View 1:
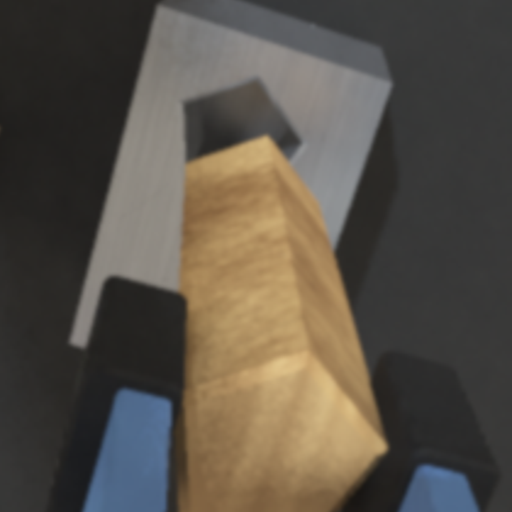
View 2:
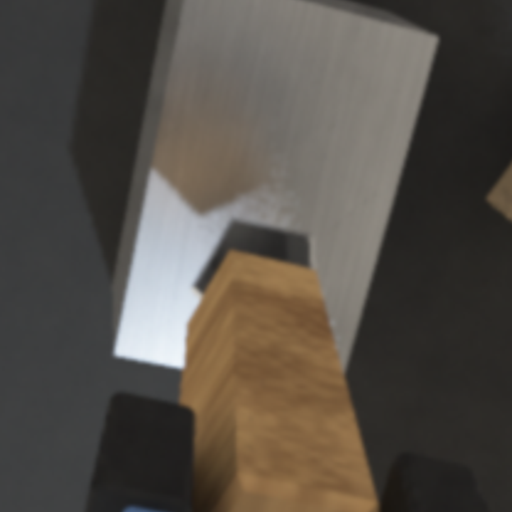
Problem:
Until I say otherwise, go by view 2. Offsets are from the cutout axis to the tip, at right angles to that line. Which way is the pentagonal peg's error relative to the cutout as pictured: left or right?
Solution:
Left
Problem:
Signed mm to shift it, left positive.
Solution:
-2.1 mm
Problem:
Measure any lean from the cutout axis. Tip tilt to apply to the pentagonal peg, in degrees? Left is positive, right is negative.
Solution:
+4°
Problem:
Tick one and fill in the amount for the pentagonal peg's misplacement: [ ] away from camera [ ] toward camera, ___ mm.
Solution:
Toward camera, 4.0 mm
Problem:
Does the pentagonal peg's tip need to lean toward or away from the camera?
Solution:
It needs to lean toward the camera.
